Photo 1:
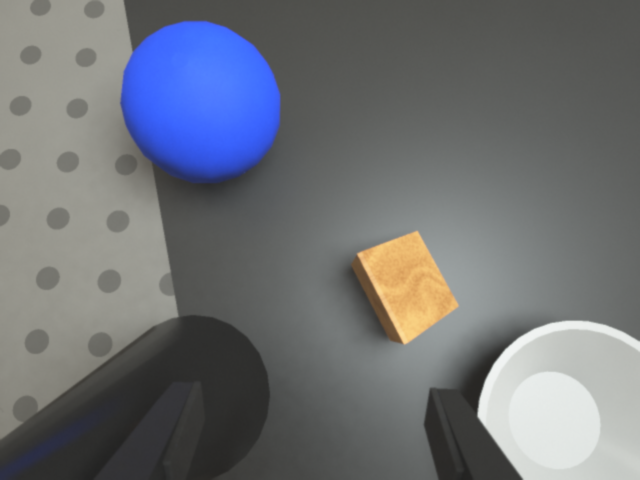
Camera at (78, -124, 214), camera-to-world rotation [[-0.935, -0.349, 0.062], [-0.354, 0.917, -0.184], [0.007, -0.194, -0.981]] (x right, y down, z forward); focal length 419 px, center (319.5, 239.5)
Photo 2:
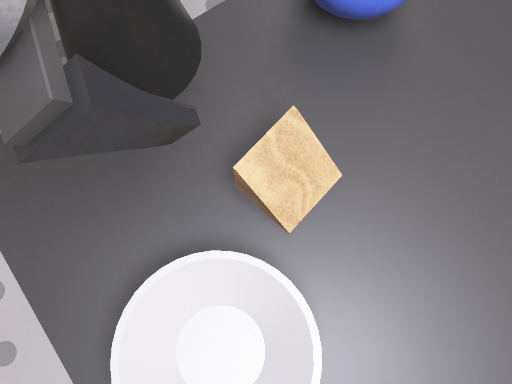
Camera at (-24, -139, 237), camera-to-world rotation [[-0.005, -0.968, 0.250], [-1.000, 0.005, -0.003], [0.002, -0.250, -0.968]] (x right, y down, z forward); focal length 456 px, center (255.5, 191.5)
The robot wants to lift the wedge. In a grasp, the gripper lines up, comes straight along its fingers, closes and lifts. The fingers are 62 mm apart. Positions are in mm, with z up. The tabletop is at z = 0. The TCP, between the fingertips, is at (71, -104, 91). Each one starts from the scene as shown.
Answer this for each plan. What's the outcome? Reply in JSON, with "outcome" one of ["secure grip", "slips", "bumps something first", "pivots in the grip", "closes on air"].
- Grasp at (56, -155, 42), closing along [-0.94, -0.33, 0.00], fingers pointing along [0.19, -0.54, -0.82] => {"outcome": "closes on air"}
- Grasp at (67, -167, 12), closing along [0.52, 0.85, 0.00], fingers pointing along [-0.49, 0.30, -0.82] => {"outcome": "slips"}
